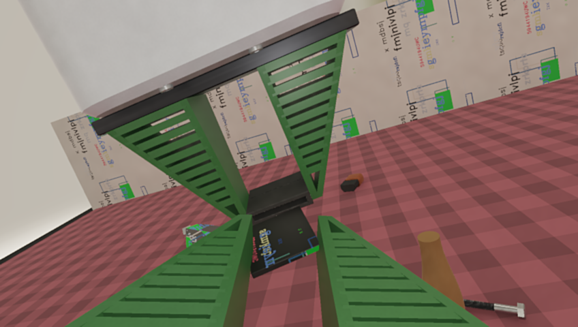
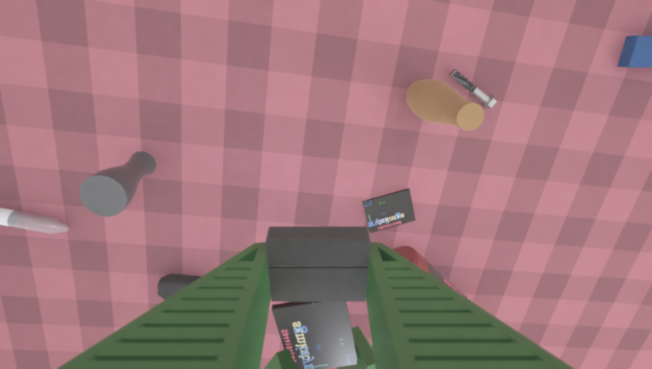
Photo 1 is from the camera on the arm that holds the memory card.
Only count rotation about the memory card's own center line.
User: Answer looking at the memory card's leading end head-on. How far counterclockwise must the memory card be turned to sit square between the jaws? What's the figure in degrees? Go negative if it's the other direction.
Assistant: 21
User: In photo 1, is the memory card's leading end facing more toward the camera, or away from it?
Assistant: Away
